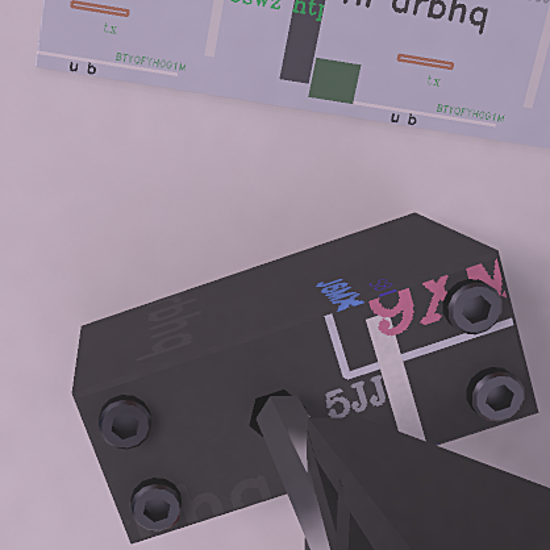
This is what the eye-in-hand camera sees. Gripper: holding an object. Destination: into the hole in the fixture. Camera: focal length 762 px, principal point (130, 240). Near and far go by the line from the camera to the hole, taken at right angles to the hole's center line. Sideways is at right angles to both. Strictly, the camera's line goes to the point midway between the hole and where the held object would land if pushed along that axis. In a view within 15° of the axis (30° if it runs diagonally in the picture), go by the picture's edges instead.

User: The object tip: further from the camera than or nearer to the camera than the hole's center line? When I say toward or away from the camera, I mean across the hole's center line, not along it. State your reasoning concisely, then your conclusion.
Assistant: Tip at (282, 416), hole at (277, 416)
Gap along the axis ≈ 2.4 mm
Pushed straight in, it lands at (278, 408)
Its miss has a component of 7.1 px nearer to the camera
Scale that way ≈ 7.0 px/mm
Offset = 7.1 / 7.0 = 1.0 mm
=> nearer

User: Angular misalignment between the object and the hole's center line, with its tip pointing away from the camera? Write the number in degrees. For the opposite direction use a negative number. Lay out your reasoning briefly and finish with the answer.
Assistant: Tip at (282, 416)
10 mm back along its center line: (301, 455)
If it were straight, that would be at (300, 453)
The difference has a component of 1.8 px further from the camera
At about 7.86 px/mm, that's 1.8 / 7.86 = 0.2 mm
Its rear end leans asin(0.2 / 10) = 1° that way, so its tip points nearer to the camera
=> -1

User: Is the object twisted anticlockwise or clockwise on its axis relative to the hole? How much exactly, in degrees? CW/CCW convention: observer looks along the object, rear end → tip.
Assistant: clockwise, 18 deg

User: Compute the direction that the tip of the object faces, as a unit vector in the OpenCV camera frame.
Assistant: [-0.03, -0.23, 0.97]

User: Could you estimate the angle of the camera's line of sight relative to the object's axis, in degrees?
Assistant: 29 deg

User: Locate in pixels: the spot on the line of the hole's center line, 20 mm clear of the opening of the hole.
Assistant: (316, 498)
